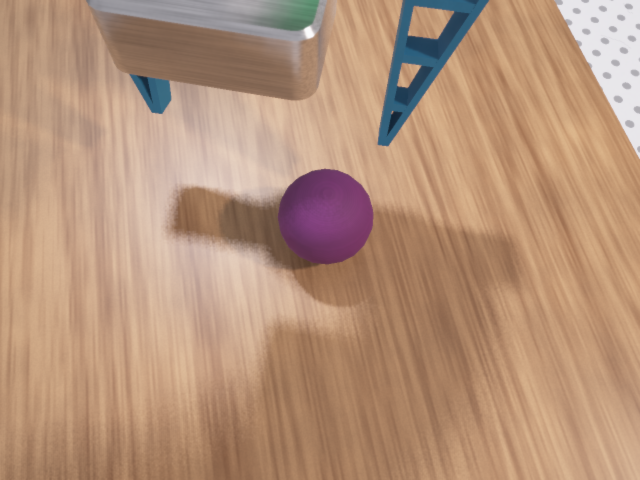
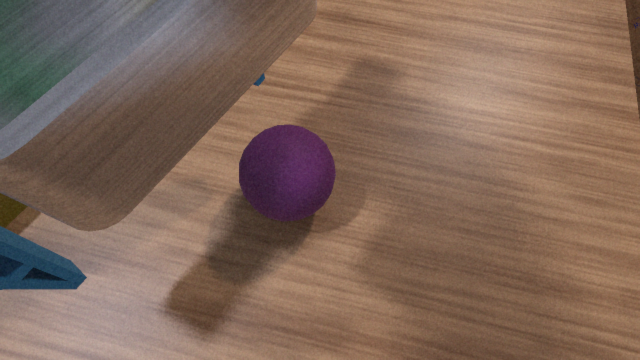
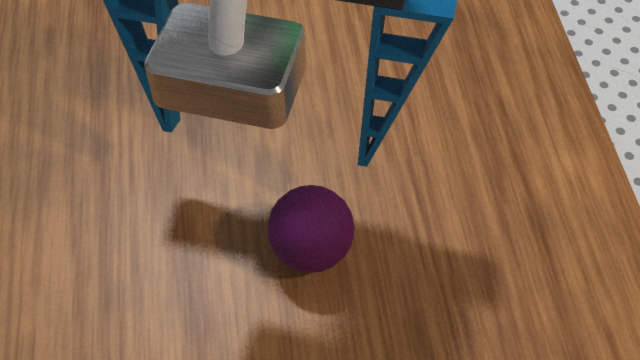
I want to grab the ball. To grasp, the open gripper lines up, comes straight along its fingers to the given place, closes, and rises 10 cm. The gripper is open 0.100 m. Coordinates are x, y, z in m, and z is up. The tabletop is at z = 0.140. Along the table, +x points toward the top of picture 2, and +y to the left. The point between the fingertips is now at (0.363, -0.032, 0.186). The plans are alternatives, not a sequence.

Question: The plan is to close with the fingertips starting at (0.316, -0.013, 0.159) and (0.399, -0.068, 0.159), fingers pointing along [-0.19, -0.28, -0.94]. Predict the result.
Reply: A finger catches its edge, and pushes it aside.

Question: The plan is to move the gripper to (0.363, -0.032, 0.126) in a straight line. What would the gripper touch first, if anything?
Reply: The table

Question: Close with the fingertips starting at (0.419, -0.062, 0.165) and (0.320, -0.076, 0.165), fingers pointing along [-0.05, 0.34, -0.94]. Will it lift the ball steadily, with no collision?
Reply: Yes

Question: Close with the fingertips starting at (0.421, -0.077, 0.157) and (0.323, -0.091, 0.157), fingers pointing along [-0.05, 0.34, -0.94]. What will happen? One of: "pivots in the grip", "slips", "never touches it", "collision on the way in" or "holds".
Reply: holds

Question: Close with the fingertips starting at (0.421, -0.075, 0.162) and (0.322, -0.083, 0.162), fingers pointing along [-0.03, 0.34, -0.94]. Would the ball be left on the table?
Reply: No

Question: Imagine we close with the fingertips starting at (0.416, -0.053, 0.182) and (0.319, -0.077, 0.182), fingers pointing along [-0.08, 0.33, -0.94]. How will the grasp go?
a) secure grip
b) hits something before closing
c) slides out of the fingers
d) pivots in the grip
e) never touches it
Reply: c
